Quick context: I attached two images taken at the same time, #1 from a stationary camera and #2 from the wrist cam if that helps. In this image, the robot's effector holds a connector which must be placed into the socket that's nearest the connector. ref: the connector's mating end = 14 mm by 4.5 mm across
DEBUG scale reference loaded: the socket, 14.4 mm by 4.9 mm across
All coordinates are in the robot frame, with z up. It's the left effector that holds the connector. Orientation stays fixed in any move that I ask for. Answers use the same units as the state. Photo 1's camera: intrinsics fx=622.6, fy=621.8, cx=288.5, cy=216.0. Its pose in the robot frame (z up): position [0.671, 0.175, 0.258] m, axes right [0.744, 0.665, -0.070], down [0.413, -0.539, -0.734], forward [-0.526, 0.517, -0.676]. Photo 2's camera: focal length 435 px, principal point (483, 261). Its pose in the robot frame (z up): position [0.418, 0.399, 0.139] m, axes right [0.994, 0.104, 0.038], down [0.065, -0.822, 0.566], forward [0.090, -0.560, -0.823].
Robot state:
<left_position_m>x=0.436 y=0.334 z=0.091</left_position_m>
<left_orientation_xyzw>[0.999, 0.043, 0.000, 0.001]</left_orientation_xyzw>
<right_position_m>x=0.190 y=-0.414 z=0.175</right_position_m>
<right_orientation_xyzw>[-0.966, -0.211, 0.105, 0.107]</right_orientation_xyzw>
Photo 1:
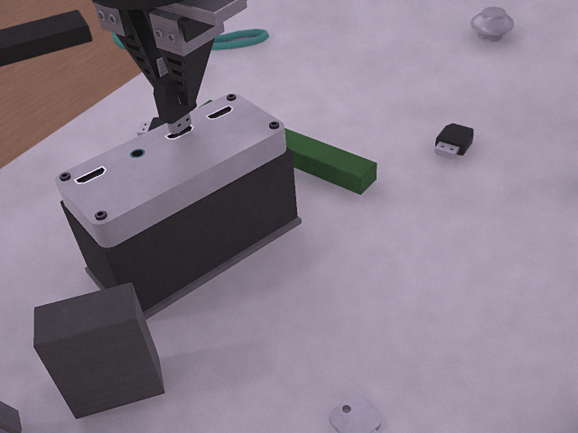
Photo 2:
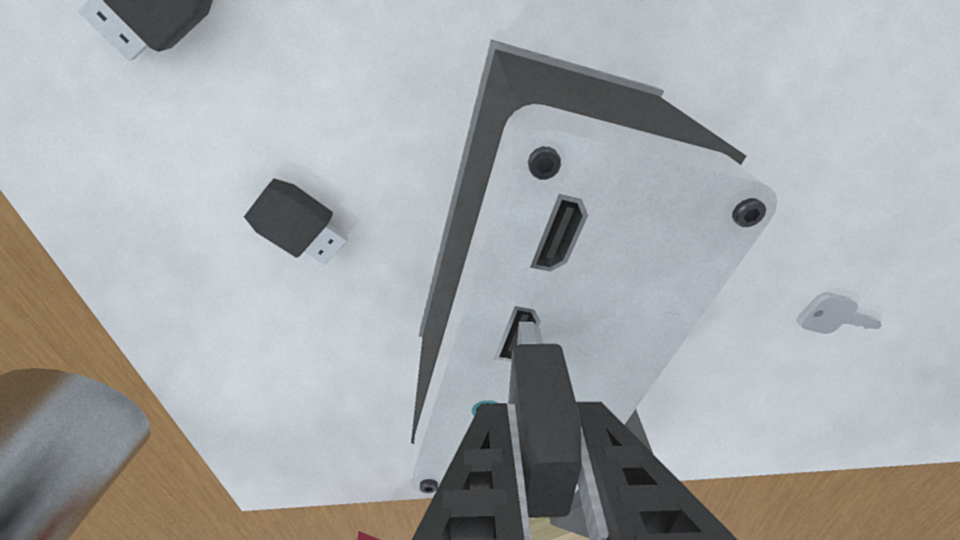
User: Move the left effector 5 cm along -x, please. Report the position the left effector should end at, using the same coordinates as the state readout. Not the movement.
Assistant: x=0.386 y=0.334 z=0.091
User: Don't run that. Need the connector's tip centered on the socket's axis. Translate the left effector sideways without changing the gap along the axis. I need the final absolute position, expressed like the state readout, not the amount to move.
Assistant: x=0.435 y=0.333 z=0.091
